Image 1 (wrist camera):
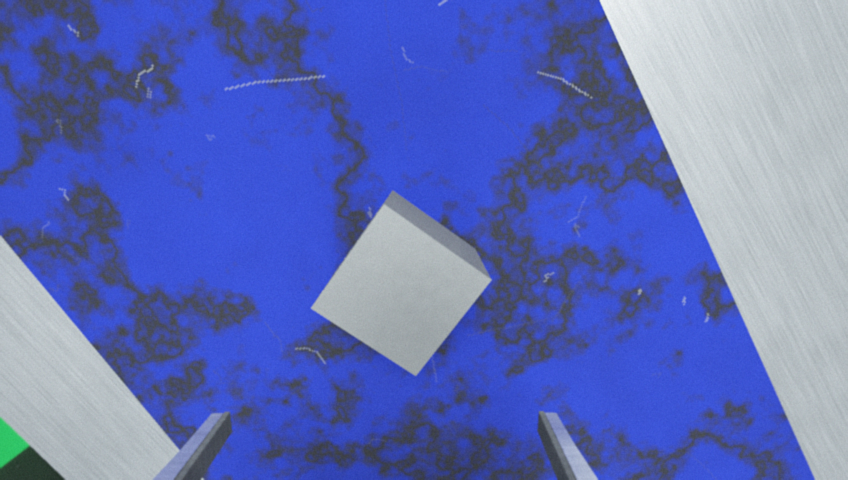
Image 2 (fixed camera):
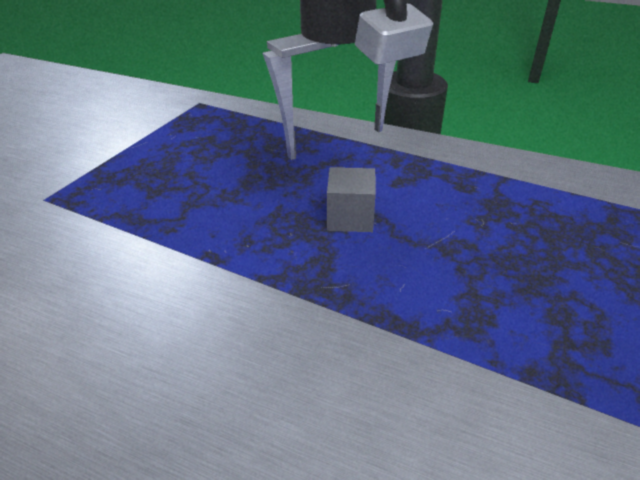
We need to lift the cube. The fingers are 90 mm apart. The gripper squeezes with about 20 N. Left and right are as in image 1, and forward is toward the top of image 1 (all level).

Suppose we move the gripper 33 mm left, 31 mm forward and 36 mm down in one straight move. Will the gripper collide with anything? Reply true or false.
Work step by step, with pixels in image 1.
Path of the gripper's tip: (385, 420) to (300, 282)
Height above the table: 64 mm to 28 mm
After 38 mm, a finger hits the cube at (460, 317).
Answer: true

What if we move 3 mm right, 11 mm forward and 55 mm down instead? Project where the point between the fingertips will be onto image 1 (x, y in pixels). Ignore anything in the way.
(401, 314)
